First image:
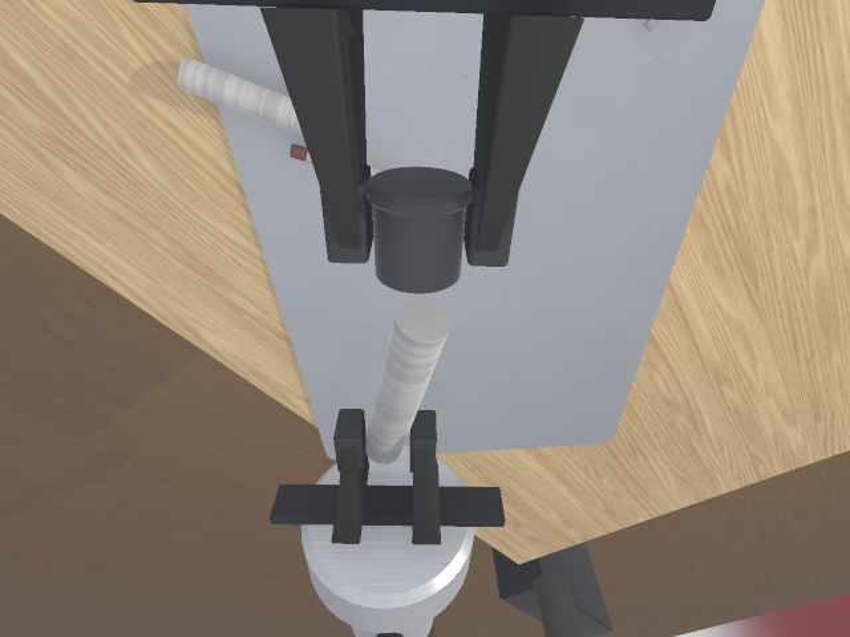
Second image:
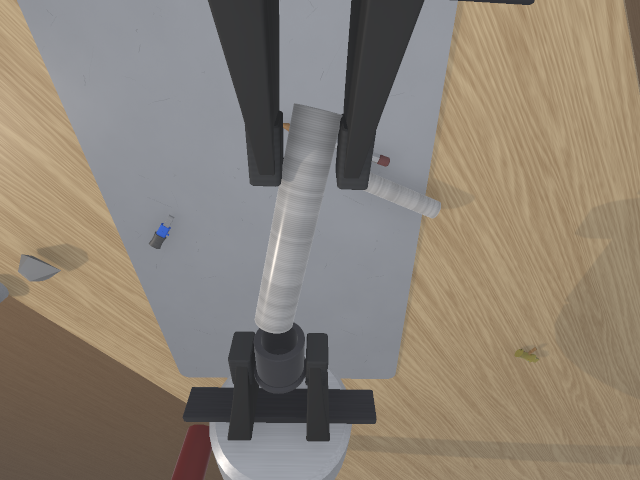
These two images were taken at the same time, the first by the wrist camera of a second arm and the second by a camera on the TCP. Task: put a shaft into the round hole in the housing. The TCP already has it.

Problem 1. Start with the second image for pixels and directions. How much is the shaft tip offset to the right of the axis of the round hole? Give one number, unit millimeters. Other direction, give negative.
-2.0
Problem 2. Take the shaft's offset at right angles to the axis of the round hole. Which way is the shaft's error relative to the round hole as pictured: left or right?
Left
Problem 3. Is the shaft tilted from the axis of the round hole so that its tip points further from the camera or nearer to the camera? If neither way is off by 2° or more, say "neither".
nearer
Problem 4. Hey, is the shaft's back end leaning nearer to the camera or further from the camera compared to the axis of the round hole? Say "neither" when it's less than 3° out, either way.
further
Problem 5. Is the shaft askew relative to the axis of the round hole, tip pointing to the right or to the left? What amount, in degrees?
11.9° left
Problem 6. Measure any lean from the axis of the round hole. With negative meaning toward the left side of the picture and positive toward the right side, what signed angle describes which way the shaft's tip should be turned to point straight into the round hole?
+11.9°
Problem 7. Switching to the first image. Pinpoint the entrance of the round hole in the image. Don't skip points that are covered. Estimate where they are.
x=417, y=272
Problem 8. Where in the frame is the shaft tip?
x=423, y=319
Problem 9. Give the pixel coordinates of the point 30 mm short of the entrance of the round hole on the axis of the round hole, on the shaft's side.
x=416, y=359
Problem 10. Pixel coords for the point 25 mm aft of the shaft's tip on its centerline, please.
x=407, y=368
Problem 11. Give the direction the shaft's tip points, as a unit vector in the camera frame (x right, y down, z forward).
[0.20, -0.64, -0.74]
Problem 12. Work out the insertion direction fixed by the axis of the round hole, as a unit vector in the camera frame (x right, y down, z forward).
[0.03, -0.82, -0.58]
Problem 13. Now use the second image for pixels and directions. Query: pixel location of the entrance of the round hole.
x=279, y=338
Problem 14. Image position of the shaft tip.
x=274, y=320
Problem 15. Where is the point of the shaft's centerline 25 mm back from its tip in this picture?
x=285, y=267
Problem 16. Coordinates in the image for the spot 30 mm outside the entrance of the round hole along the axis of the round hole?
x=277, y=290
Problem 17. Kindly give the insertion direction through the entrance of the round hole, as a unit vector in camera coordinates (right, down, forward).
[-0.05, 0.80, 0.60]
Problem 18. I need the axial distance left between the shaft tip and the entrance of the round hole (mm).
14.0
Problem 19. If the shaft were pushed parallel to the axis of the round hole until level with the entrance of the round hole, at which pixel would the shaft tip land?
x=275, y=341
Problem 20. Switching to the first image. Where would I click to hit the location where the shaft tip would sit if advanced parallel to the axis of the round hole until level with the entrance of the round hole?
x=424, y=275
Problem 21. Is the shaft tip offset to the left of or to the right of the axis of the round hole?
right
